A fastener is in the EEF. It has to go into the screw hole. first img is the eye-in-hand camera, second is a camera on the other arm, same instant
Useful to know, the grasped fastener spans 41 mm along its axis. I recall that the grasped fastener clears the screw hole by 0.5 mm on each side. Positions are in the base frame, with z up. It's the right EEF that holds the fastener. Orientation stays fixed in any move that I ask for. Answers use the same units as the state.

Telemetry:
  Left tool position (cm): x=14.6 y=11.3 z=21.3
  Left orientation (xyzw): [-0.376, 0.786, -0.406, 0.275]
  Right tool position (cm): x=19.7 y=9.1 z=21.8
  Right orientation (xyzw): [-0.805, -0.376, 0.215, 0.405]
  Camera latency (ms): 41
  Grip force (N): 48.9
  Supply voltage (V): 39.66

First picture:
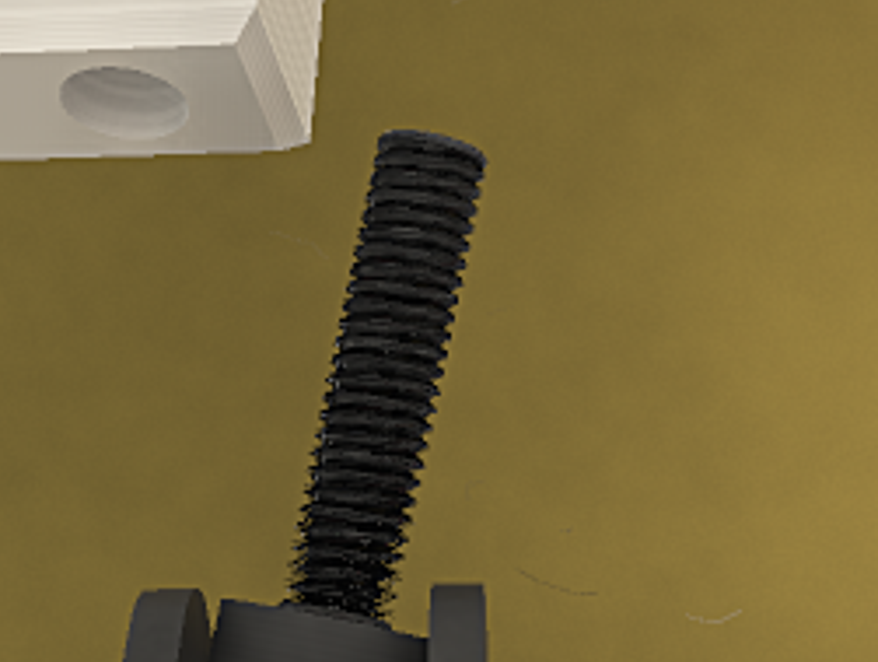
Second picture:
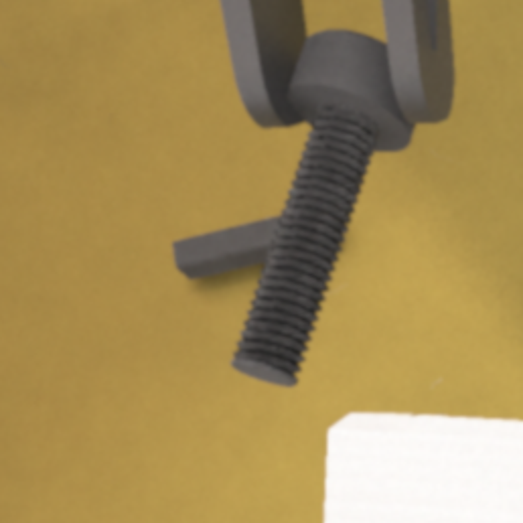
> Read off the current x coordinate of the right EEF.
19.7 cm
